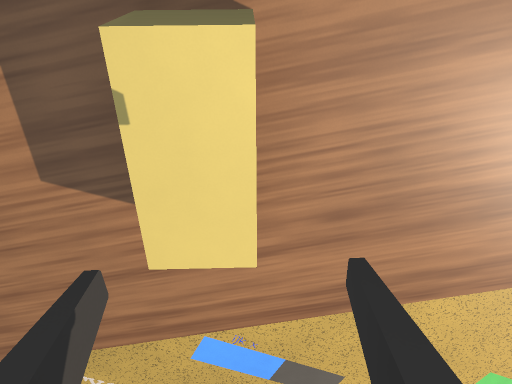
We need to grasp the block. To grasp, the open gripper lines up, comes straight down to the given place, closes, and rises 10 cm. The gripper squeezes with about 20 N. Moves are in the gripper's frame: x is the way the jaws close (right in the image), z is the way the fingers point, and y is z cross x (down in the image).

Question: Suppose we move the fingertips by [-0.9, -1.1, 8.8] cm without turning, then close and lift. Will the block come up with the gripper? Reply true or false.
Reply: true
